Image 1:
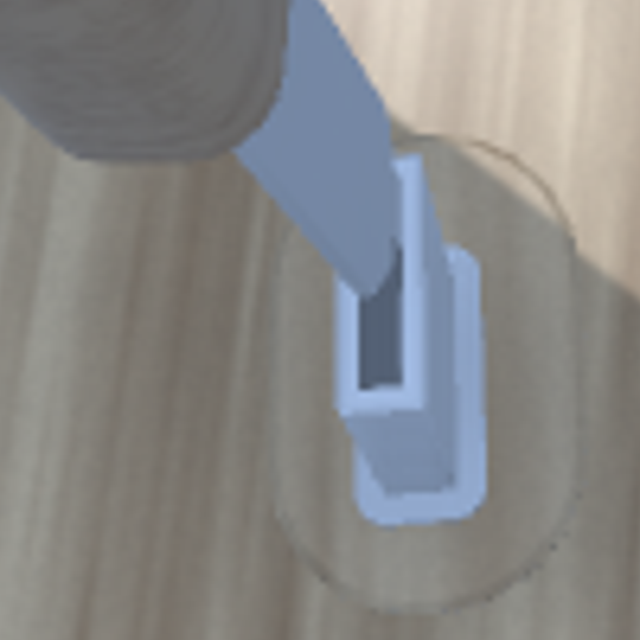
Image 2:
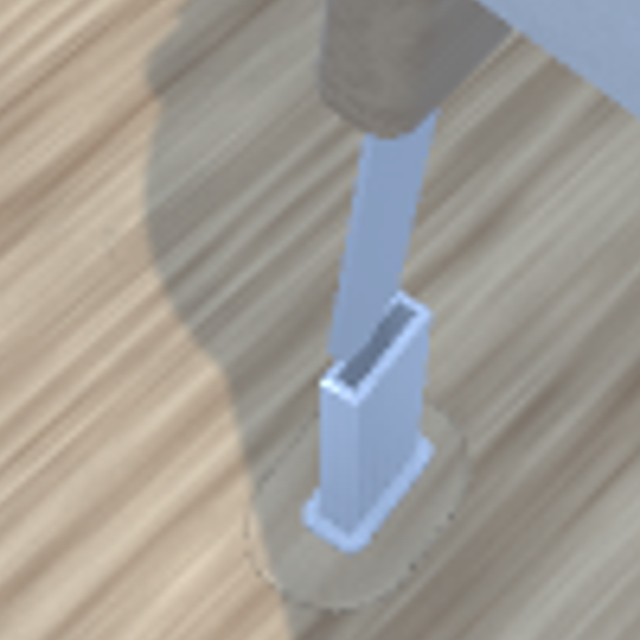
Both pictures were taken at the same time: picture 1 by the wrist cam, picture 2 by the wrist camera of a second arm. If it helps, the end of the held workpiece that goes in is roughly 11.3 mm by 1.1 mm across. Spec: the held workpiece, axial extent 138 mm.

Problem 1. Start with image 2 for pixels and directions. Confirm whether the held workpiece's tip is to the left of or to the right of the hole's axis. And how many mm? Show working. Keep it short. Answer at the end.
Bottom at (356, 351), hole at (377, 344)
Gap along the axis ≈ 1.9 mm
Pushed straight in, it lands at (356, 358)
Its miss has a component of 19.9 px to the left
Scale that way ≈ 8.43 px/mm
Offset = 19.9 / 8.43 = 2.4 mm
=> Left, 2.4 mm
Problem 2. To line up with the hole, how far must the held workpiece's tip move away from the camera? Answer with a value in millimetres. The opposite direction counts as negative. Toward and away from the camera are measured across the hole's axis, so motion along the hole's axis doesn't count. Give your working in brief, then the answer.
Bottom at (356, 351), hole at (377, 344)
Gap along the axis ≈ 1.9 mm
Pushed straight in, it lands at (356, 358)
Its miss has a component of 14.8 px nearer to the camera
Scale that way ≈ 7.43 px/mm
Offset = 14.8 / 7.43 = 2.0 mm
=> +2.0
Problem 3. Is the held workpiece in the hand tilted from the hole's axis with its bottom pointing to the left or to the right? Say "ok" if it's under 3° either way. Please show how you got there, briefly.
Bottom at (356, 351)
50 mm back along its center line: (398, 140)
If it were straight, that would be at (367, 121)
The difference has a component of 31.4 px to the right
At about 10.13 px/mm, that's 31.4 / 10.13 = 3.1 mm
Its upper end leans asin(3.1 / 50) = 4° that way, so its bottom points to the left
=> Left
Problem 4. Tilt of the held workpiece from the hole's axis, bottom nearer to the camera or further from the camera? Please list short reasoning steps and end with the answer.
Bottom at (356, 351)
50 mm back along its center line: (398, 140)
If it were straight, that would be at (367, 121)
The difference has a component of 16.3 px nearer to the camera
At about 8.42 px/mm, that's 16.3 / 8.42 = 1.9 mm
Its upper end leans asin(1.9 / 50) = 2° that way, so its bottom points further from the camera
=> Further
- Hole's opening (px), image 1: (379, 281)
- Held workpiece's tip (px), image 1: (391, 226)
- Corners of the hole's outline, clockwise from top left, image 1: (355, 178), (400, 175), (404, 386), (358, 390)
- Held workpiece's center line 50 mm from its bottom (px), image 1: (243, 22)
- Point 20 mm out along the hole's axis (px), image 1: (354, 215)
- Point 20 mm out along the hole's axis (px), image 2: (382, 262)
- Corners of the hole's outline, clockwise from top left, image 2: (398, 299), (417, 312), (355, 390), (335, 377)
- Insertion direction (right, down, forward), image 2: [0.00, 0.52, 0.86]
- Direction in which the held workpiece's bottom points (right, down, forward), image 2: [-0.06, 0.48, 0.88]
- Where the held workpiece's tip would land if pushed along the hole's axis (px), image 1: (393, 232)
